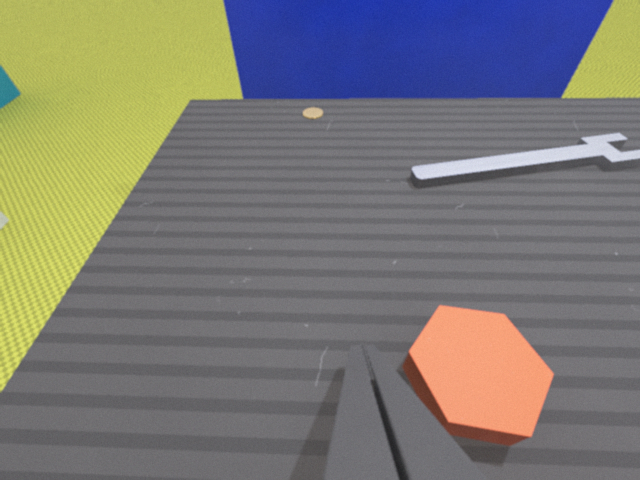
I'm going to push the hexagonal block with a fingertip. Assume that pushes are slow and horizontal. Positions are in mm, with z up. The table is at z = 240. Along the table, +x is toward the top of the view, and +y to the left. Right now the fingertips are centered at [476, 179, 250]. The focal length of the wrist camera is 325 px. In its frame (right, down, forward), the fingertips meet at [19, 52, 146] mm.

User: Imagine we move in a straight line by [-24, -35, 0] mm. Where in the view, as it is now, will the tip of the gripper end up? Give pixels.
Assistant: [454, 415]

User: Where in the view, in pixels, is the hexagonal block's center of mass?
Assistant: [472, 370]

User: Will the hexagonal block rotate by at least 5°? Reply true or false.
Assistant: true

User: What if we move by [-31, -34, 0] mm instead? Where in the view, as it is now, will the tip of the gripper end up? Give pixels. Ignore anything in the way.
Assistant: [457, 436]

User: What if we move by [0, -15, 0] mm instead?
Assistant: [394, 356]

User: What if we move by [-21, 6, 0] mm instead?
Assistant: [352, 407]

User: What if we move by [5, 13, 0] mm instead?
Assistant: [333, 345]

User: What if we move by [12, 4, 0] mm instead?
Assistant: [350, 332]
